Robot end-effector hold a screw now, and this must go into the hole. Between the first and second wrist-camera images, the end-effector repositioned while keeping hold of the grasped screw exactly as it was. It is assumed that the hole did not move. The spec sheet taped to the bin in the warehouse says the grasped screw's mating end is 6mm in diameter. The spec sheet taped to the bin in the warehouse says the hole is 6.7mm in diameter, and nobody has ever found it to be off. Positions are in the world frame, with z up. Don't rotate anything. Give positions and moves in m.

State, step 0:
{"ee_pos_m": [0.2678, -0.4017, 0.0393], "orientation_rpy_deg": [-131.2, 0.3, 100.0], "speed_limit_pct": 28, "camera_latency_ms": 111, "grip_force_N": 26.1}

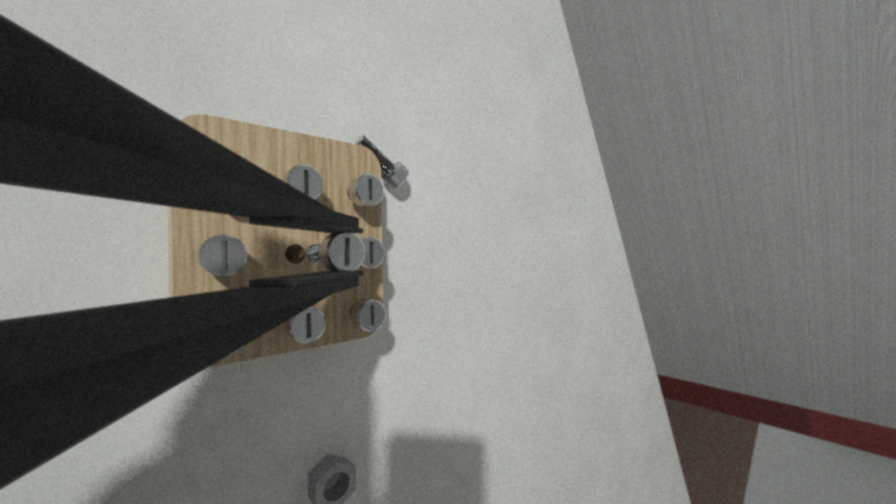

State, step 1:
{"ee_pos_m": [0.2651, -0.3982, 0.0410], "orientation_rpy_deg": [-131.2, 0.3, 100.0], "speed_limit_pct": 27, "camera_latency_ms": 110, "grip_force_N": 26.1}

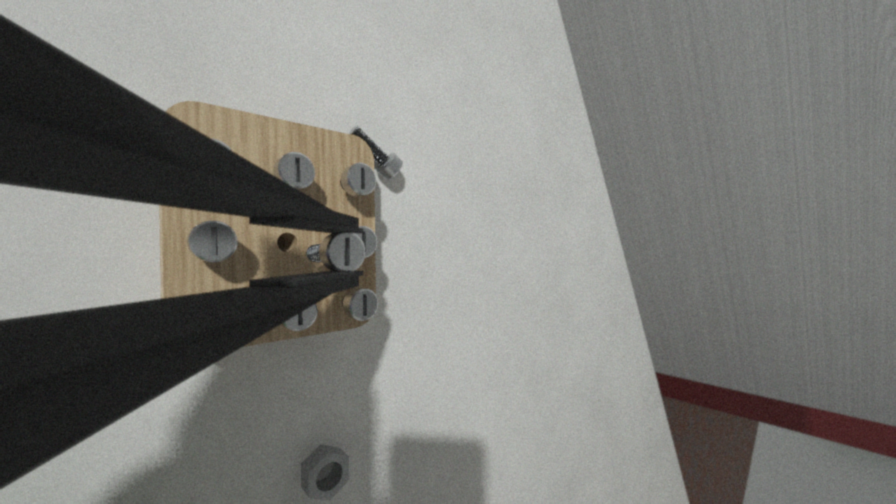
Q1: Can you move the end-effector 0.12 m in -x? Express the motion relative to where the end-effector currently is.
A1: [-0.1200, 0.0000, 0.0000]
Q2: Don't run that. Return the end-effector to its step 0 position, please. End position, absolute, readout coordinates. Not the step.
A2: [0.2678, -0.4017, 0.0393]
